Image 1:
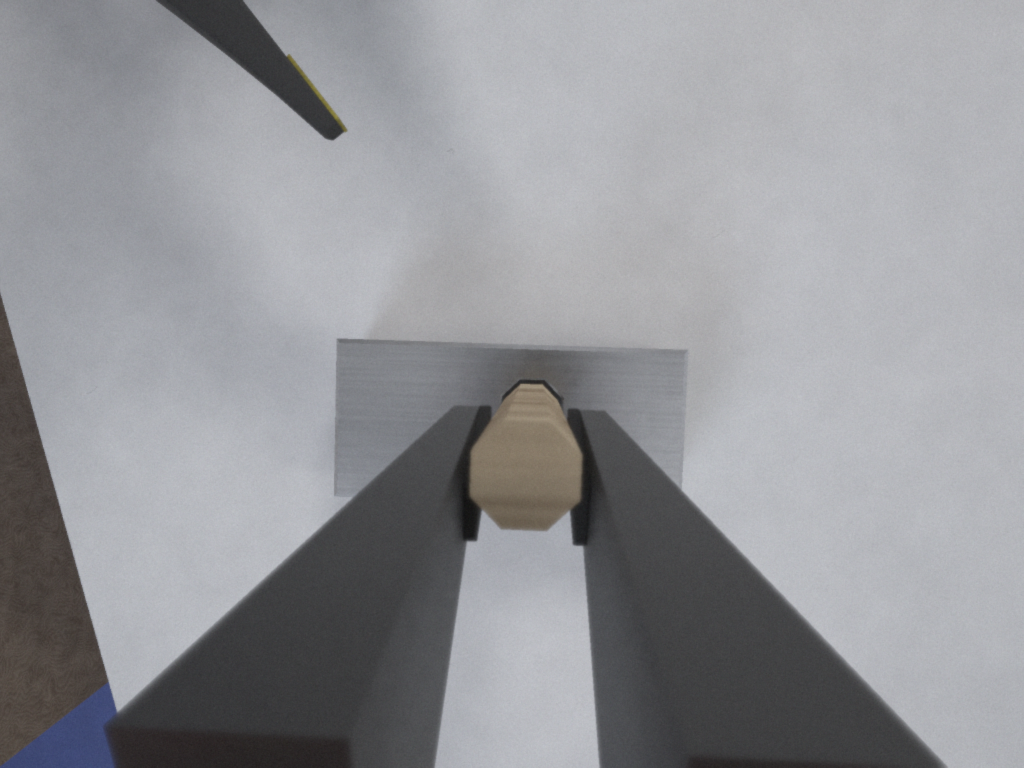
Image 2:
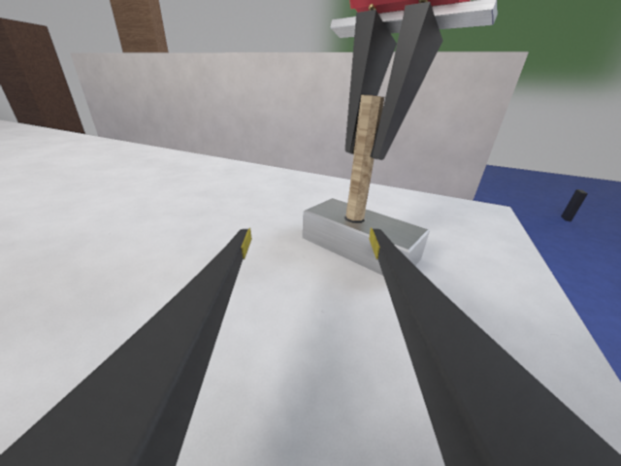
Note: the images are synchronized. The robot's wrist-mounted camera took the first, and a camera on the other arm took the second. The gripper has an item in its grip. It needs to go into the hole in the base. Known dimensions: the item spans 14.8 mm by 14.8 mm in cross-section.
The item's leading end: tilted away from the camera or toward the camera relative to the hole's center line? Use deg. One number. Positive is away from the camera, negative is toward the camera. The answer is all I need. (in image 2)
0
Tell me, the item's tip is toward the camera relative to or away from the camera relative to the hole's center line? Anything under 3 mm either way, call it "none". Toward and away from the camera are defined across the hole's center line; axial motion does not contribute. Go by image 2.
none
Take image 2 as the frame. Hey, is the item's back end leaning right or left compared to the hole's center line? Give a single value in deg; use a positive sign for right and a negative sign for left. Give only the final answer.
0
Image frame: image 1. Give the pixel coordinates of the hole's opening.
[531, 409]
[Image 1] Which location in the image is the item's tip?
[530, 410]
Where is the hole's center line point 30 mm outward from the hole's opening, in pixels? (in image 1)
[531, 421]
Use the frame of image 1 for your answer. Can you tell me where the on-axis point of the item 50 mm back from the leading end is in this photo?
[529, 433]
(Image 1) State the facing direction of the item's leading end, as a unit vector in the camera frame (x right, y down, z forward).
[0.04, -0.05, 1.00]
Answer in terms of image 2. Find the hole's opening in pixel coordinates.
[354, 218]
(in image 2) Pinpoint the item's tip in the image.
[355, 216]
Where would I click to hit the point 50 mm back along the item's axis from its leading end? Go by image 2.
[363, 158]
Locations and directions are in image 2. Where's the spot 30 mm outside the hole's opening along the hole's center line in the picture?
[359, 185]
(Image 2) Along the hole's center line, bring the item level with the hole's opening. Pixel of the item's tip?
[354, 218]
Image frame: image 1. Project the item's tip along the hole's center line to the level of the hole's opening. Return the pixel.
[530, 410]
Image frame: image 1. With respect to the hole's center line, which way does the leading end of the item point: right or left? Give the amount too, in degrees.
0°
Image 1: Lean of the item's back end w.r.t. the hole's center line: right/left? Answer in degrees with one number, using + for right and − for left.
0
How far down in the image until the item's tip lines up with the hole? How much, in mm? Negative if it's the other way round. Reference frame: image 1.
0
